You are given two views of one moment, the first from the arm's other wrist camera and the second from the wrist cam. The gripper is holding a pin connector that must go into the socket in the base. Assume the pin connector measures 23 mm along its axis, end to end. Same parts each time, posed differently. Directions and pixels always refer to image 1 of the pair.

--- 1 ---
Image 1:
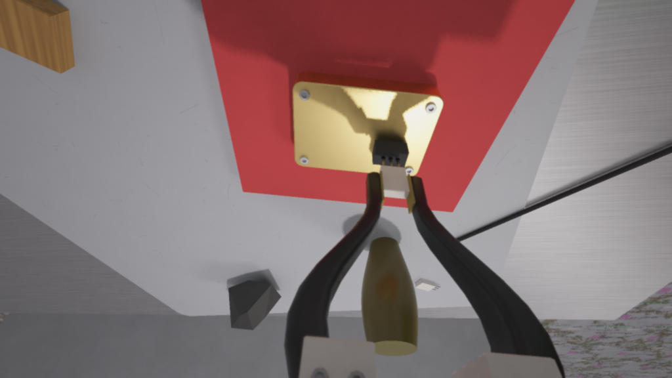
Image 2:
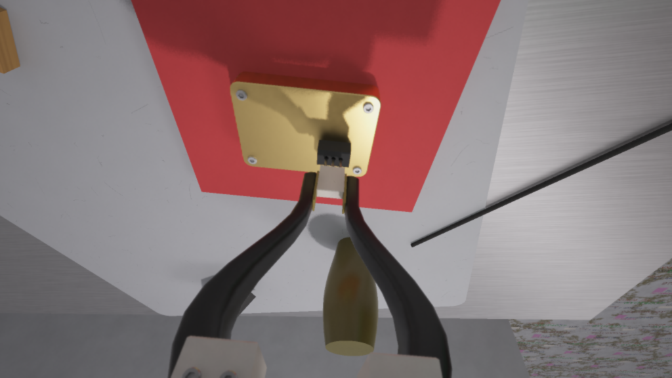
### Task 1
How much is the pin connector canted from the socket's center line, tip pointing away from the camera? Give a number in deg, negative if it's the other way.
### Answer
0
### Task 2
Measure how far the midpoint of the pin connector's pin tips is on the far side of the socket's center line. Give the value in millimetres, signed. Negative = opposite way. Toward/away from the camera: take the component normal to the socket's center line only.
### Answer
0.0
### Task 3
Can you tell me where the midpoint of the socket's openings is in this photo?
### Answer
(390,158)

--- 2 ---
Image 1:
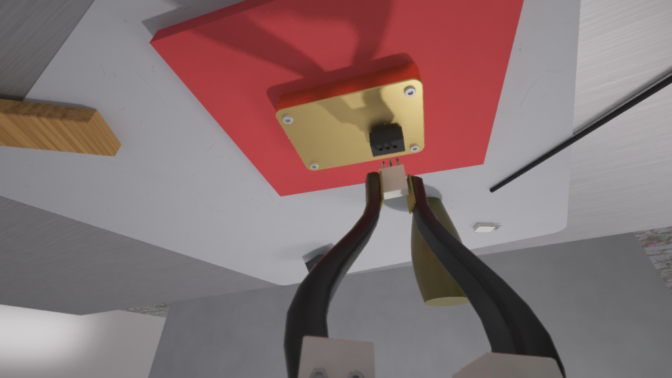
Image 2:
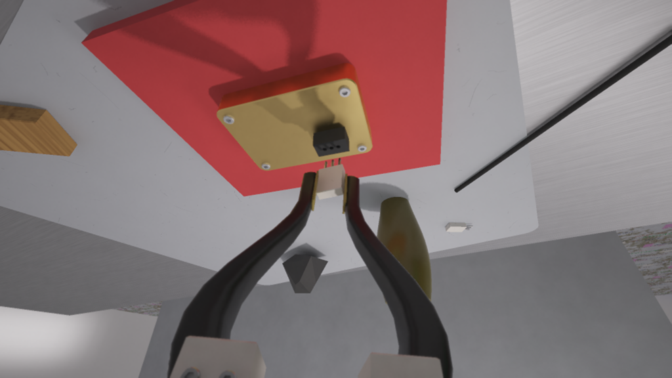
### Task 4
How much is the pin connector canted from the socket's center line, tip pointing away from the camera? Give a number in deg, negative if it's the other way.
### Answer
14
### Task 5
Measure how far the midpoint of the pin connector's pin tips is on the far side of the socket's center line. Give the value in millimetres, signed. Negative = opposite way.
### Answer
2.2
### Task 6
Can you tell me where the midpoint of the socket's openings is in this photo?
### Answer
(387,148)

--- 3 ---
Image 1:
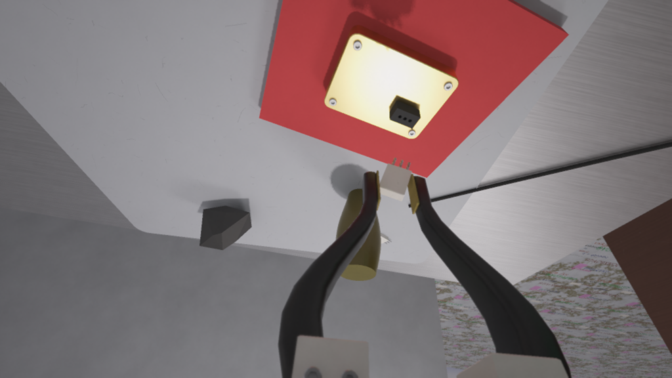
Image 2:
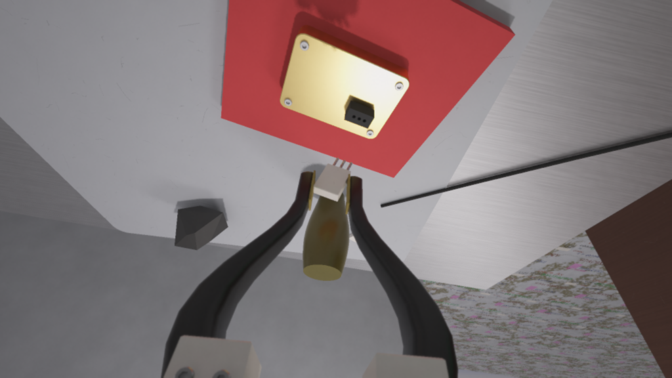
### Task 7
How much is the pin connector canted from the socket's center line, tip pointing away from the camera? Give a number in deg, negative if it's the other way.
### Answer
8
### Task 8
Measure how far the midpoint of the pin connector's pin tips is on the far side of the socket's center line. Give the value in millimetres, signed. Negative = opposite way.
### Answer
-9.4
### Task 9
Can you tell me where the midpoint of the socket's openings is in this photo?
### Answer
(405,118)

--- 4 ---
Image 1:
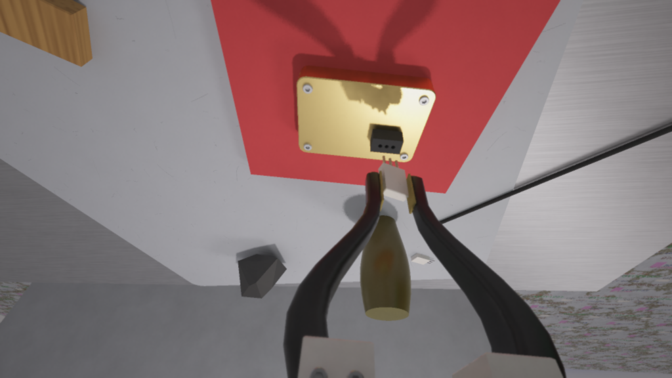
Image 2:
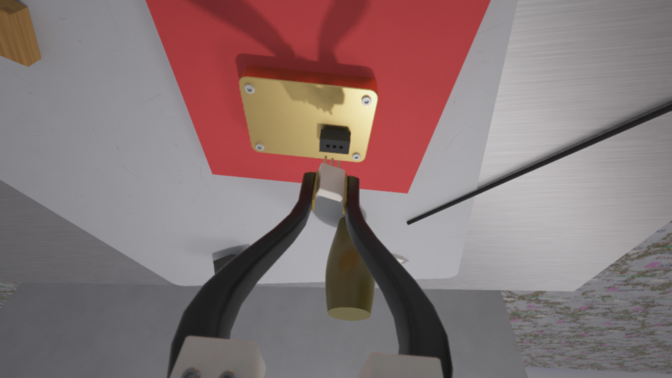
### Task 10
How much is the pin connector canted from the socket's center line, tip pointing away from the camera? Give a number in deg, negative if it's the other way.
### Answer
1
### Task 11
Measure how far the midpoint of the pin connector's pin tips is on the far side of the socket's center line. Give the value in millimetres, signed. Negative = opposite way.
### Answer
-5.4
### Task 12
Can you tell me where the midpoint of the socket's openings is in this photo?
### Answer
(386,146)

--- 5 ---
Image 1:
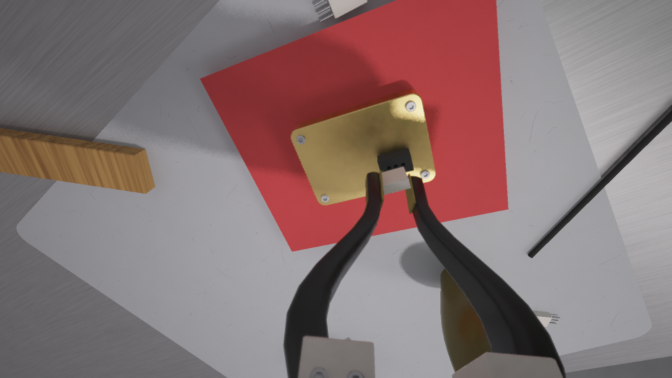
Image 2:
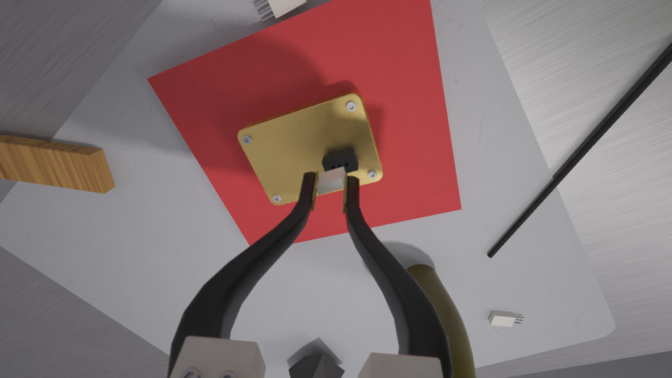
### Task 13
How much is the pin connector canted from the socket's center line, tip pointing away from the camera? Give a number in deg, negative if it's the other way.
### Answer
7
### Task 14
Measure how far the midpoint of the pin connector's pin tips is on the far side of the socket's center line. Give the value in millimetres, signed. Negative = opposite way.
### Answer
0.4
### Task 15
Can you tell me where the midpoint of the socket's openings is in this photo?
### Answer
(395,166)
